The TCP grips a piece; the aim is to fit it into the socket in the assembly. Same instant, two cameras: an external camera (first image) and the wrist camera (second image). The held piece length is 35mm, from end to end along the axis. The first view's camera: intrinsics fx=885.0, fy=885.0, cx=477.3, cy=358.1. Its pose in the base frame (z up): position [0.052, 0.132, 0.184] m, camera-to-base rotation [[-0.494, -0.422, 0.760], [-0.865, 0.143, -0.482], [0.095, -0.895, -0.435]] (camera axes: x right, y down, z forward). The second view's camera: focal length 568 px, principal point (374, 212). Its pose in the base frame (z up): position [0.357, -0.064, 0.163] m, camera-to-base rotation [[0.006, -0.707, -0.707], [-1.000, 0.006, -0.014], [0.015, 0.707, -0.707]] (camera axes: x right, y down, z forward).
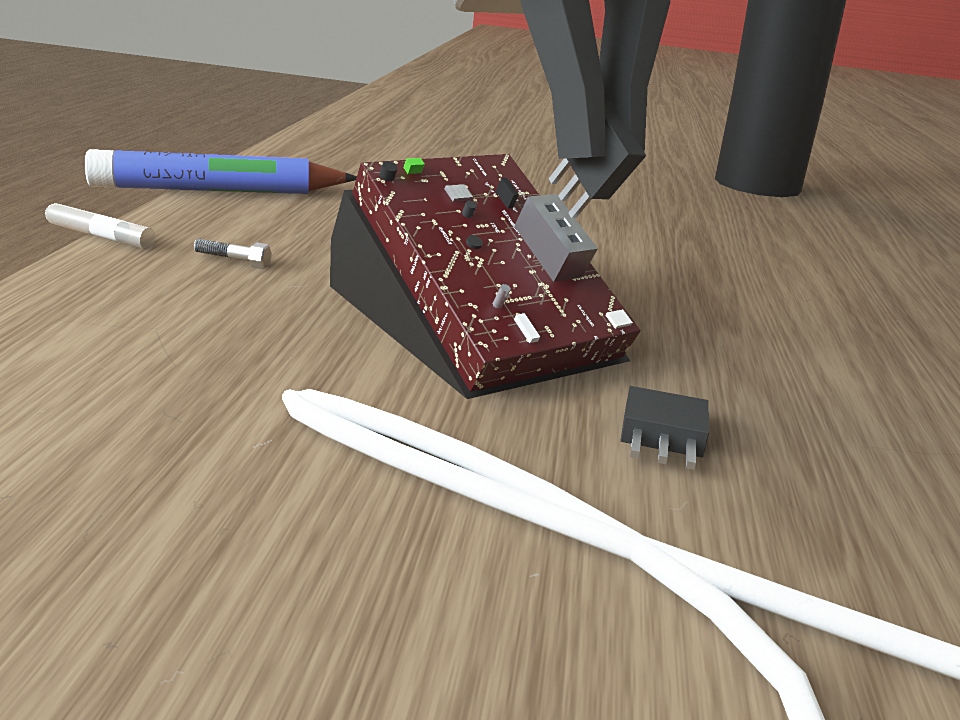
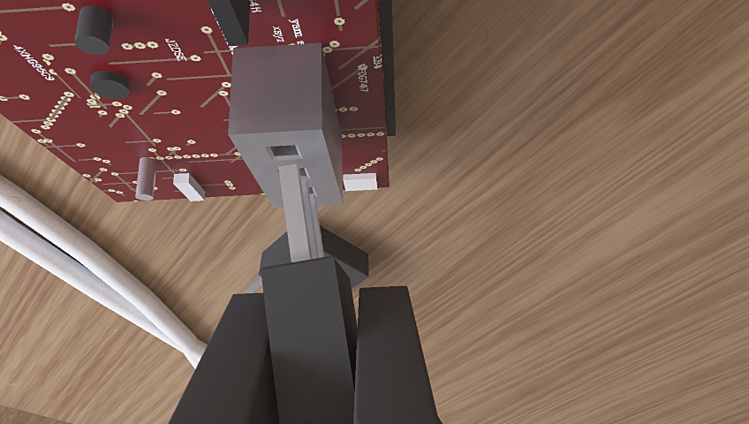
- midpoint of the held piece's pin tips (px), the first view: (562, 198)
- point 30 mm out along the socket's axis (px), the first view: (597, 154)
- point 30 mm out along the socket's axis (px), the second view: (291, 364)
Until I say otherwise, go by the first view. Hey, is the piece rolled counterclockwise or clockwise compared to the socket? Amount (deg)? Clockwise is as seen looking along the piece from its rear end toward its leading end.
0°
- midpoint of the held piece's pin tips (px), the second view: (298, 183)
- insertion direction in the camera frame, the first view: [-0.32, 0.64, 0.70]
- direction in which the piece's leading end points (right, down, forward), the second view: [-0.17, -0.96, 0.22]
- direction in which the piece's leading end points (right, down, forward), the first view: [-0.47, 0.55, 0.69]
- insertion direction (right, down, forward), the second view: [-0.04, -0.94, 0.35]
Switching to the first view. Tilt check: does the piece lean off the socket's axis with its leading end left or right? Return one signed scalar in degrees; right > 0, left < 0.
-10
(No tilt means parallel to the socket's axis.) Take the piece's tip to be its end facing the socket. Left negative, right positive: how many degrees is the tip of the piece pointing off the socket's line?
-10°
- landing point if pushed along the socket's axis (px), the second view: (299, 154)
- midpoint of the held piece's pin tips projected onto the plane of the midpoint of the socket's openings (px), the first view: (557, 208)
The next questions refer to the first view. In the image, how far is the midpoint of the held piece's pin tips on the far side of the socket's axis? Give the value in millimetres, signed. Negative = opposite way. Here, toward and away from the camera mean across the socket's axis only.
6.3
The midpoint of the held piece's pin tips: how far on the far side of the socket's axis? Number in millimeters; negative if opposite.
6.3
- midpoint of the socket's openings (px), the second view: (294, 174)
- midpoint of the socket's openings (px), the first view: (562, 222)
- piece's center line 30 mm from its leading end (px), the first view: (610, 137)
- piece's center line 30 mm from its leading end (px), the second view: (328, 392)
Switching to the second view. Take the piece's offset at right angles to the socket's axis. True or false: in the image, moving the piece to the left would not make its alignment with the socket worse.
True
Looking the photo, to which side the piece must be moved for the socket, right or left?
Left
